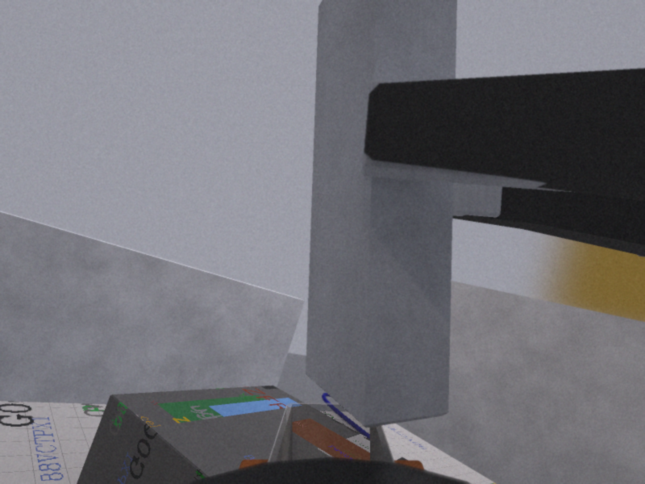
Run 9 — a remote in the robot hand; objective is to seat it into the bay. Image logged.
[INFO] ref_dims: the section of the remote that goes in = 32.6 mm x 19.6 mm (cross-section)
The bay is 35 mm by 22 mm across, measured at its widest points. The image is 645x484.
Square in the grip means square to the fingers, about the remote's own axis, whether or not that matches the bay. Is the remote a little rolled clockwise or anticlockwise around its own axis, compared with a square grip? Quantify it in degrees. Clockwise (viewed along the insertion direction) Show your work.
Across its tip, its midline runs from (333, 398) to (399, 391)
Square in the fingers, that would run from (330, 392) to (405, 396)
So it's rolled about 26° anticlockwise
=> anticlockwise, 26°
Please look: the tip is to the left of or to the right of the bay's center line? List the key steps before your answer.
Tip at (367, 394), bay at (330, 429)
Gap along the axis ≈ 8.8 mm
Pushed straight in, it lands at (368, 433)
Its miss has a component of 37.3 px to the right
Scale that way ≈ 4.23 px/mm
Offset = 37.3 / 4.23 = 8.8 mm
=> right
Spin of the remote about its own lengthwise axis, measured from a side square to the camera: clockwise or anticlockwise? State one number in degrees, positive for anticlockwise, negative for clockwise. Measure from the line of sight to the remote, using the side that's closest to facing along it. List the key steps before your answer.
Across its tip, its midline runs from (333, 398) to (399, 391)
Square to the camera, that would run from (330, 391) to (405, 397)
So it's rolled about 30° anticlockwise
=> 30
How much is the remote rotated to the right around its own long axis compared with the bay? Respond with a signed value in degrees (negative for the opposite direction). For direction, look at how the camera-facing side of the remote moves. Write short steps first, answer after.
Across its tip, its midline runs from (333, 398) to (399, 391)
Matched to the bay, that would run from (330, 393) to (405, 396)
So it's rolled about 23° to the right
=> 23
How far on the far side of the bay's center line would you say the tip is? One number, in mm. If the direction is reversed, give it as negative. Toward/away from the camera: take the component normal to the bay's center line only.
-1.9
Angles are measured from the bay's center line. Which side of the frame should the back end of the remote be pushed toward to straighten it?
Left
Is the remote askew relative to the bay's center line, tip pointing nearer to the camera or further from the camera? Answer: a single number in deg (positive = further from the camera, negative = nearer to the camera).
2
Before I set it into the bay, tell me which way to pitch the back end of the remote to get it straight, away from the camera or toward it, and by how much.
Away from the camera by 2°
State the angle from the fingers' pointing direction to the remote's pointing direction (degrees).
93°
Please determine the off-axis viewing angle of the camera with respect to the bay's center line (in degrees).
68°
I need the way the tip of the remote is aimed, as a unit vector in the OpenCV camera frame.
[-0.03, 1.00, -0.04]
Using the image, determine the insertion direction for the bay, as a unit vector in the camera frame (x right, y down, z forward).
[0.00, 1.00, -0.08]
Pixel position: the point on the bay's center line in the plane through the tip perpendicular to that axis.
(330, 391)
